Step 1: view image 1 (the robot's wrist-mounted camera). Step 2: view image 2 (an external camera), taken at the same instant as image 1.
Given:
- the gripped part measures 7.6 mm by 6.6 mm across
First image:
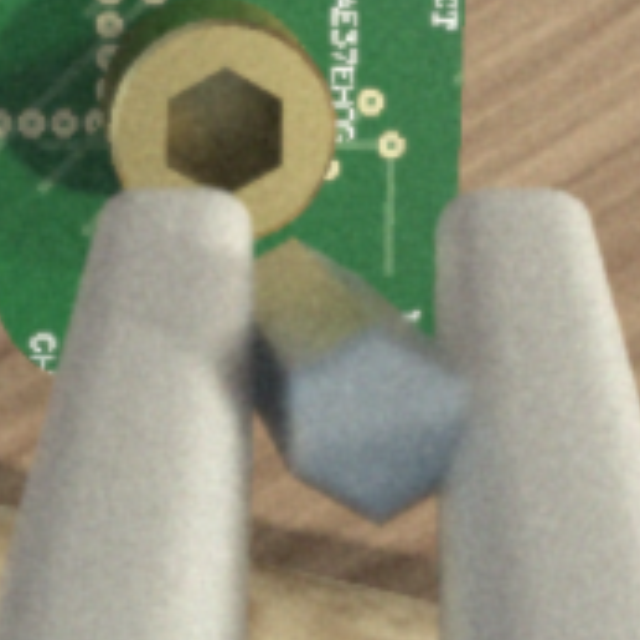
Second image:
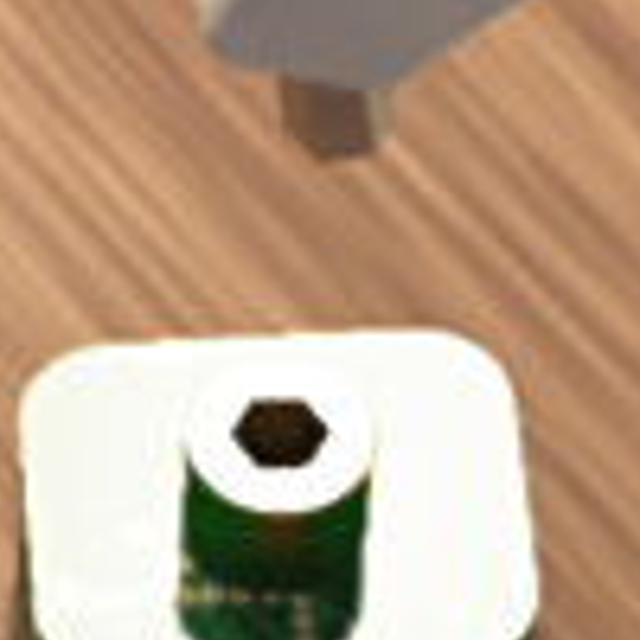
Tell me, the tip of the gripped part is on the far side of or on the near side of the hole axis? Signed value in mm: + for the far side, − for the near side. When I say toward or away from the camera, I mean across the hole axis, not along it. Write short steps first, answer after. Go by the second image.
Tip at [341, 123], hole at [280, 433]
Gap along the axis ≈ 33.9 mm
Pushed straight in, it lands at [321, 428]
Its miss has a component of 7.3 px to the far side
Scale that way ≈ 11.68 px/mm
Offset = 7.3 / 11.68 = 0.6 mm
=> 0.6
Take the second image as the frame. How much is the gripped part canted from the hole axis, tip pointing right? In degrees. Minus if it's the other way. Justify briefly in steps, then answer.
Tip at [341, 123]
10 mm back along its center line: [328, 33]
If it were straight, that would be at [347, 28]
The difference has a component of 19.0 px left
At about 15.45 px/mm, that's 19.0 / 15.45 = 1.2 mm
Its back end leans asin(1.2 / 10) = 7° that way, so its tip points right
=> 7
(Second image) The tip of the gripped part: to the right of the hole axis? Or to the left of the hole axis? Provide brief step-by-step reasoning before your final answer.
Tip at [341, 123], hole at [280, 433]
Gap along the axis ≈ 33.9 mm
Pushed straight in, it lands at [321, 428]
Its miss has a component of 41.4 px right
Scale that way ≈ 14.5 px/mm
Offset = 41.4 / 14.5 = 2.9 mm
=> Right
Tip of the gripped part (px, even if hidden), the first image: [292, 315]
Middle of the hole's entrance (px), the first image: [224, 133]
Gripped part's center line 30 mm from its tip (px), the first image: [356, 394]
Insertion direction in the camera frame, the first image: [-0.12, -0.20, 0.97]
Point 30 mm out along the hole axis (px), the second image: [295, 165]
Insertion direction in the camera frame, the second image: [0.00, 0.57, 0.82]
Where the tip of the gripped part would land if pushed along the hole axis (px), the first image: [227, 182]
